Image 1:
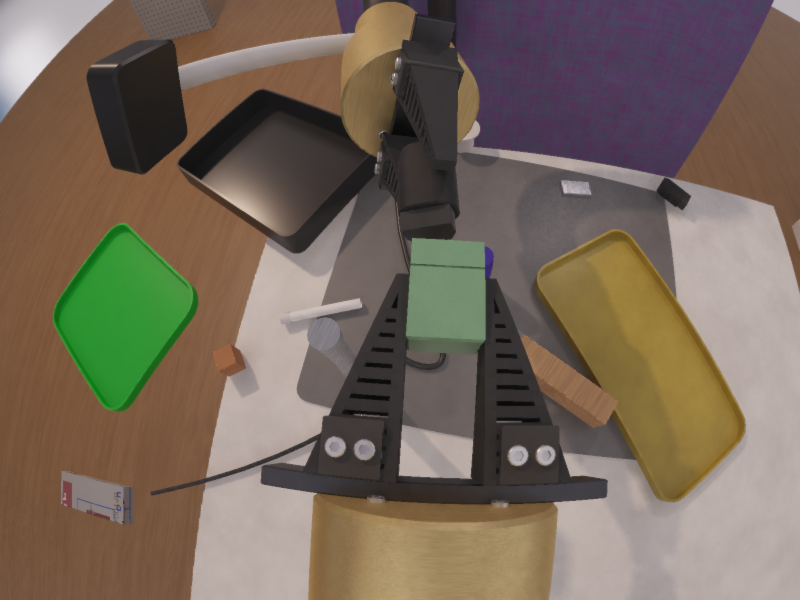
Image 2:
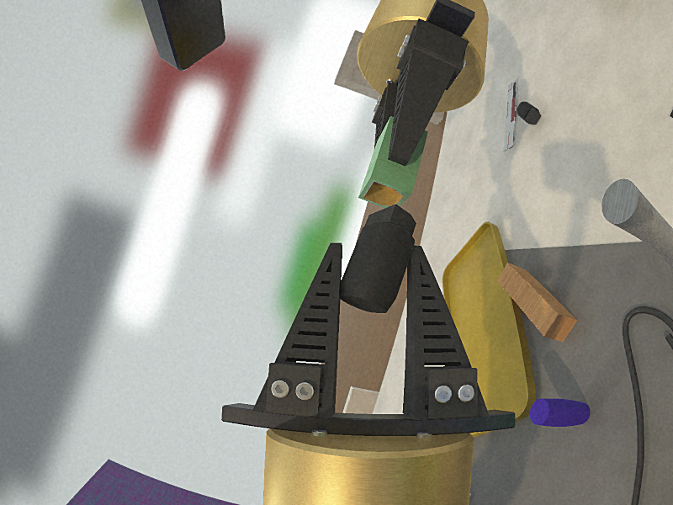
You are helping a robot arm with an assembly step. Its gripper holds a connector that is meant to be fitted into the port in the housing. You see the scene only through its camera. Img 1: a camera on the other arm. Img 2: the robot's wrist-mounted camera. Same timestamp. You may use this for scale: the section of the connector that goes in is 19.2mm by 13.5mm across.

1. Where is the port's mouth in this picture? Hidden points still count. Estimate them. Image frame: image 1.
(446, 252)
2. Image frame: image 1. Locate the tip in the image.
(430, 234)
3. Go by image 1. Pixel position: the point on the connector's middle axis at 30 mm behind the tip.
(426, 168)
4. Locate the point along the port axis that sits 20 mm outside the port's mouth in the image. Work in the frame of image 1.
(447, 204)
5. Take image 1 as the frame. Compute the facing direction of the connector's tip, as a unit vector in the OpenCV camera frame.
[0.02, 0.96, -0.27]
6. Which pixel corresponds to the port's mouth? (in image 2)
(383, 195)
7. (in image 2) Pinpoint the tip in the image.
(394, 217)
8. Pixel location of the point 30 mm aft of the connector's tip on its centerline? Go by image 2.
(370, 284)
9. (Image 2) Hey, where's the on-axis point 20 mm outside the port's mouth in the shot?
(370, 237)
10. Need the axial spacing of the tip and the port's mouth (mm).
10.1 mm
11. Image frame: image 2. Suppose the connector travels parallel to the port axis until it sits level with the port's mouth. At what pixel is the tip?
(400, 196)
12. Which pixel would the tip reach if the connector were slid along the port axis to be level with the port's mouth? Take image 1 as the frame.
(429, 259)
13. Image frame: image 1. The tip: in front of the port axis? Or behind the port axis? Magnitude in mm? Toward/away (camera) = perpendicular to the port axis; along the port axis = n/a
Behind, 5.9 mm
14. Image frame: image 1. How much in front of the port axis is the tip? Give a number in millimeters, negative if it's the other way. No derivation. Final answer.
-5.9
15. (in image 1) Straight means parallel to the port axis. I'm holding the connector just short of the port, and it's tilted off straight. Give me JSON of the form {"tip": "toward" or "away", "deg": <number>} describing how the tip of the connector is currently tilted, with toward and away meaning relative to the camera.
{"tip": "away", "deg": 4}
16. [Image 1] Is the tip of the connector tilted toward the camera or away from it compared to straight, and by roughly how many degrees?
Away from the camera, 4°
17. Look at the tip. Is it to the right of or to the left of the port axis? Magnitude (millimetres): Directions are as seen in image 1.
Left, 6.0 mm
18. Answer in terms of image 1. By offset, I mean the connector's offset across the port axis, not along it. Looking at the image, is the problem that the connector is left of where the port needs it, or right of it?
It's left of it.
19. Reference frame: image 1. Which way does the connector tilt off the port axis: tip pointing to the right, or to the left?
Right
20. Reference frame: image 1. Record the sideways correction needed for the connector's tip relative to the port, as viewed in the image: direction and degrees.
Left, 4°
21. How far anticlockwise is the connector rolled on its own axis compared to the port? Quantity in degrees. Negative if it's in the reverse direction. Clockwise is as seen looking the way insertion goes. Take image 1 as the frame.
-18
